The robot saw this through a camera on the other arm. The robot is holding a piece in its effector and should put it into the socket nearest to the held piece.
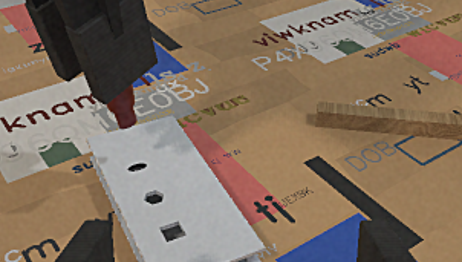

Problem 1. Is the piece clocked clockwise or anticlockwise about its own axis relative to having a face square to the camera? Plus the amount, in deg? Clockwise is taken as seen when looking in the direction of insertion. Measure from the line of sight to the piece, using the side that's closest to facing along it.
Unclear from this view: somewhere between 5° clockwise and 25° anticlockwise. I'd look again from closer, or from another side.
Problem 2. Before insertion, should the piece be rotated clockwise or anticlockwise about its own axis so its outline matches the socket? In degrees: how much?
Can't tell exactly from this view: somewhere between 29° clockwise and 1° anticlockwise. I'd look again from closer, or from another side.
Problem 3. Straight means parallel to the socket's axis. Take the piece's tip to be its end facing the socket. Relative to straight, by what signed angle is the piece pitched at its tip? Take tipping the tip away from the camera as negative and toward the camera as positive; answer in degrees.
-10°
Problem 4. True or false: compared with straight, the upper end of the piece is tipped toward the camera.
True
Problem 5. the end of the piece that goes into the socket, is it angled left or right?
right
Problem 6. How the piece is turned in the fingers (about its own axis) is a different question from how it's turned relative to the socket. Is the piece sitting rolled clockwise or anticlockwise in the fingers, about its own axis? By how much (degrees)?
Hard to tell from this view: somewhere between 39° clockwise and 9° clockwise. A closer look or another angle would help.
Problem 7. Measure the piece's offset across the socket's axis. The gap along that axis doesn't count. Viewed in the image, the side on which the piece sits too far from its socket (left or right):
Left
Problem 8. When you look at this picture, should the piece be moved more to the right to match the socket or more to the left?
right
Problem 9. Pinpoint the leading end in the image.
(128, 124)
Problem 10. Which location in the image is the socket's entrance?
(137, 167)
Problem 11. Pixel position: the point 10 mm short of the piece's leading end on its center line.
(121, 104)
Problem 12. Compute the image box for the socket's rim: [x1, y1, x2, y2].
[127, 163, 146, 171]
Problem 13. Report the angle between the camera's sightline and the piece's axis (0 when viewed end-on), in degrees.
45°
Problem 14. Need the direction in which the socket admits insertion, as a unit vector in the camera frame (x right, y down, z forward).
[-0.03, 0.72, 0.69]
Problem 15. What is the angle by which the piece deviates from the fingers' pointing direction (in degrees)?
0°
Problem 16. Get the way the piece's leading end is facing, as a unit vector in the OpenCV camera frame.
[0.06, 0.57, 0.82]
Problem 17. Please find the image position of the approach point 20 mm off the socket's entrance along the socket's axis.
(131, 126)
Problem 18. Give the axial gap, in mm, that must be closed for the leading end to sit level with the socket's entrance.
21.5 mm
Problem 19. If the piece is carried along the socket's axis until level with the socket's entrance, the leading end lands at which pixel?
(134, 168)
